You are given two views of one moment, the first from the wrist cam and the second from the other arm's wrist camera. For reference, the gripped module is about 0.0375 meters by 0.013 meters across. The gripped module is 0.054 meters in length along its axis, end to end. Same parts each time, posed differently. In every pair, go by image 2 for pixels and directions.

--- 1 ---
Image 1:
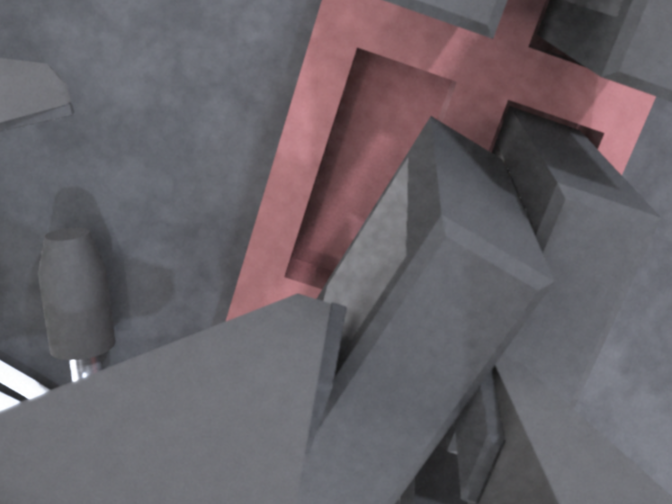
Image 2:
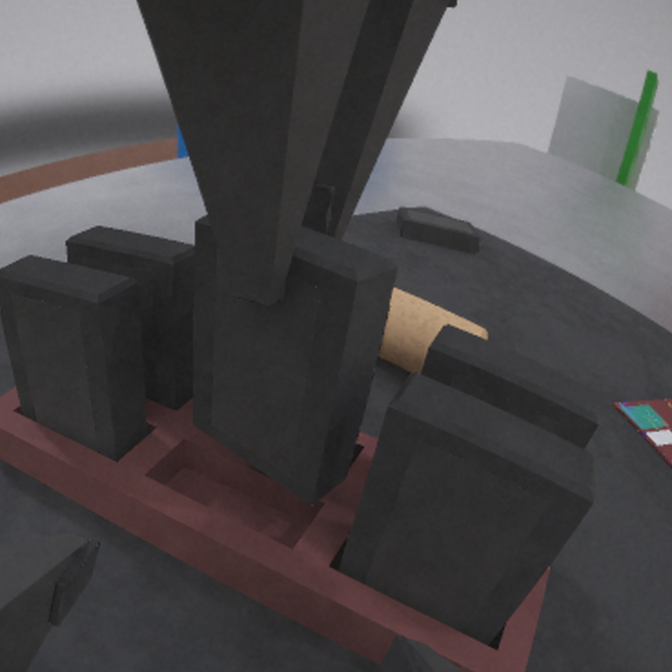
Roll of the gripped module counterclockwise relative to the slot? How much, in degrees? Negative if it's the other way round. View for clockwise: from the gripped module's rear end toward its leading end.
-13
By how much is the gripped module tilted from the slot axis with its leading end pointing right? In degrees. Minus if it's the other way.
0
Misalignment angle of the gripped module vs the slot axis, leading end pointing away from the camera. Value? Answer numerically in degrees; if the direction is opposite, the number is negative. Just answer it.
0
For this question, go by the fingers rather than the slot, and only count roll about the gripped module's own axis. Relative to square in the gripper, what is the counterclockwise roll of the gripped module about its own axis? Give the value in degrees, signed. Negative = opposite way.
-13
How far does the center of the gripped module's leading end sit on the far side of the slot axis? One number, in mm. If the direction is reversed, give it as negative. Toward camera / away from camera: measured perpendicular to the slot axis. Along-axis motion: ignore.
5.1
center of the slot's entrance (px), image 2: (233, 488)

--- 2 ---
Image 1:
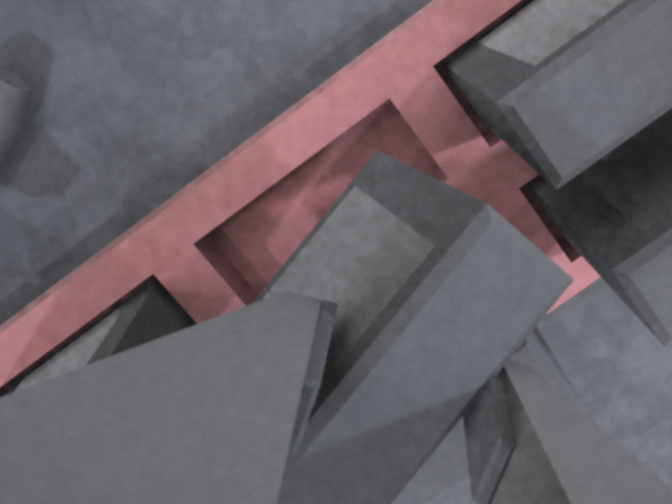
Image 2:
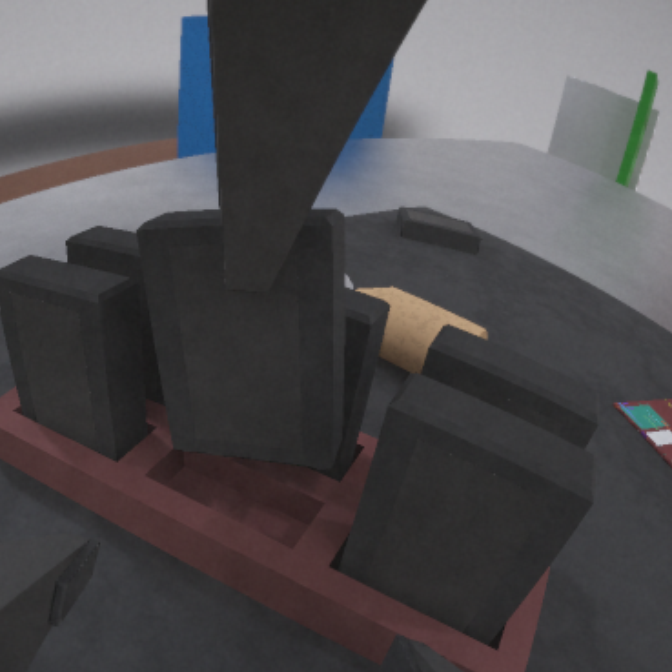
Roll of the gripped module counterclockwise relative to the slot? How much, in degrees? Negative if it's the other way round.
13
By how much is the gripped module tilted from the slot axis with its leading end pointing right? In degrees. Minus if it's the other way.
8
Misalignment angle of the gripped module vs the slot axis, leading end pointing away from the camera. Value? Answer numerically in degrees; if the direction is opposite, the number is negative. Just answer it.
-7
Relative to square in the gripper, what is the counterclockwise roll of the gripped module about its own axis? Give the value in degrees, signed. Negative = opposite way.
-22
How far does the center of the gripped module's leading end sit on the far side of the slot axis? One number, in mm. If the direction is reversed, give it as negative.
4.4
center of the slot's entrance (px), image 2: (233, 488)

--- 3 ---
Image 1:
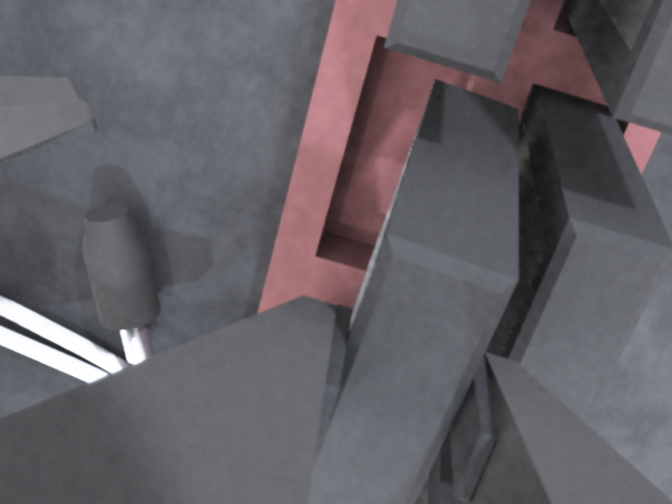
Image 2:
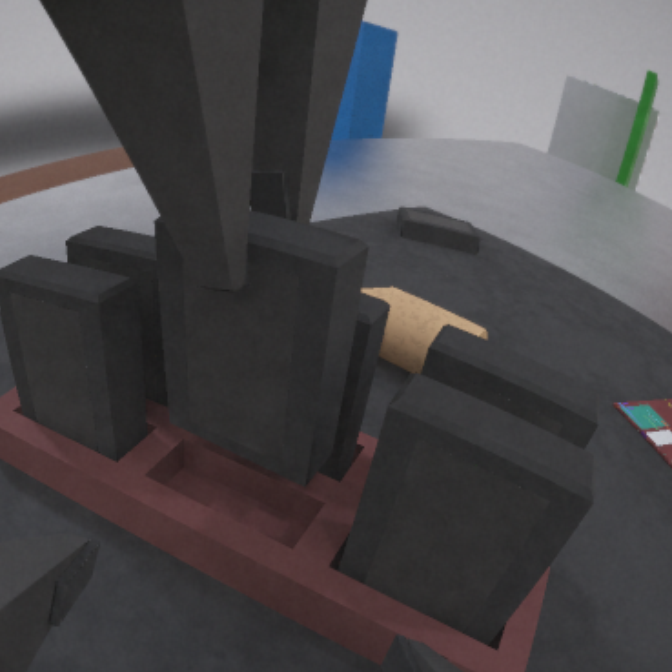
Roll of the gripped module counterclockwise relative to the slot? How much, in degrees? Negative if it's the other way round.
-2
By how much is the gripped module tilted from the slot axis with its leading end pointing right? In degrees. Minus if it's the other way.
2
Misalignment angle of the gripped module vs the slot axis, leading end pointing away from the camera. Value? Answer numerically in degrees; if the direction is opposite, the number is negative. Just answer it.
3
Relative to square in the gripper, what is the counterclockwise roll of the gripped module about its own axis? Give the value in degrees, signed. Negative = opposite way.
0
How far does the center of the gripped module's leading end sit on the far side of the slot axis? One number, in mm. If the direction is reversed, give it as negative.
7.1
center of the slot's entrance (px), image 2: (233, 488)

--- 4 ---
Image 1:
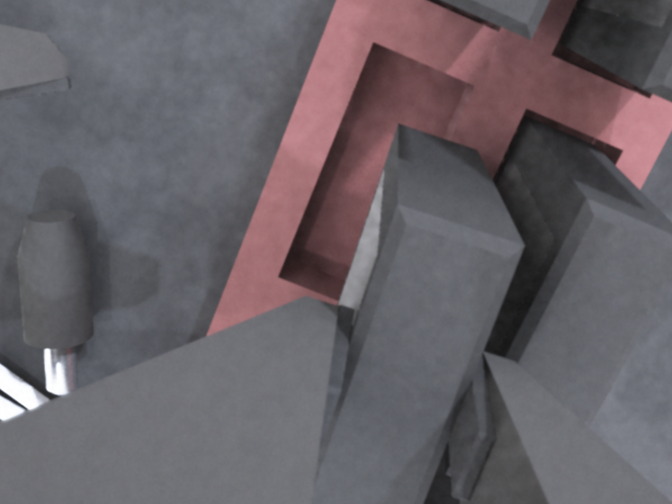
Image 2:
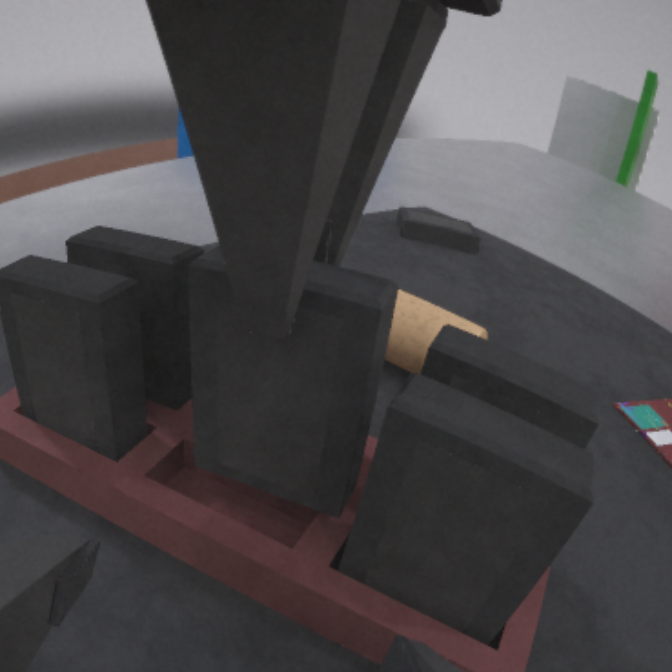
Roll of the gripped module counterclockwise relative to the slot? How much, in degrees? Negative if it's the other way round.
4
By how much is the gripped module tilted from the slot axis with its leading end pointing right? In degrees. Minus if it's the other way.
2
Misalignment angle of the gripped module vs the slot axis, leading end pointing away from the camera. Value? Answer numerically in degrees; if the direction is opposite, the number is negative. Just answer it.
-1
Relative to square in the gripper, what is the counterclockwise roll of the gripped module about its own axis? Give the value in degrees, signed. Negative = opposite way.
0
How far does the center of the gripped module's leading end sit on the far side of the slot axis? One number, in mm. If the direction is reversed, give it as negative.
3.7
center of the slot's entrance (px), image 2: (233, 488)

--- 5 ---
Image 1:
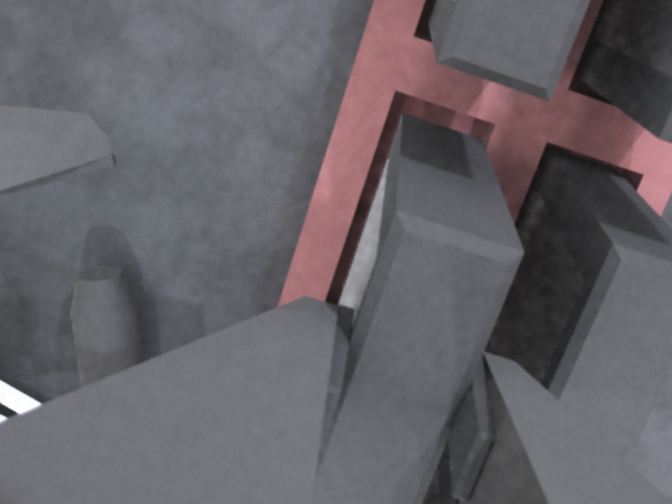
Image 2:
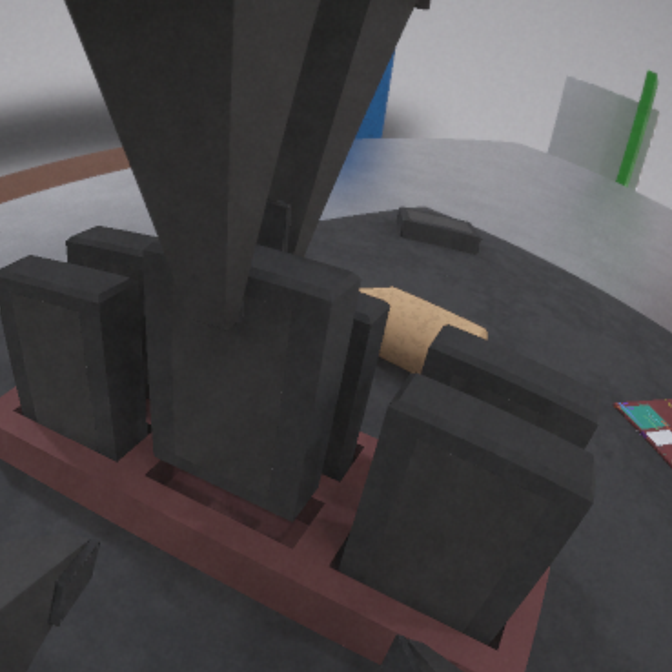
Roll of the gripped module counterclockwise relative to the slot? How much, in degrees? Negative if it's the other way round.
0
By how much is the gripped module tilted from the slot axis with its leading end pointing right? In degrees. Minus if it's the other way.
0
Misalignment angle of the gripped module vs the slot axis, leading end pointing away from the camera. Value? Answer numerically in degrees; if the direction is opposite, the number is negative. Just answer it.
0
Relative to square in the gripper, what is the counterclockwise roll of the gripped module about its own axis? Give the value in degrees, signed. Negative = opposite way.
0
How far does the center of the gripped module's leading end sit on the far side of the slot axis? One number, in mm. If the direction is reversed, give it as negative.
0.0
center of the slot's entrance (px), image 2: (233, 488)
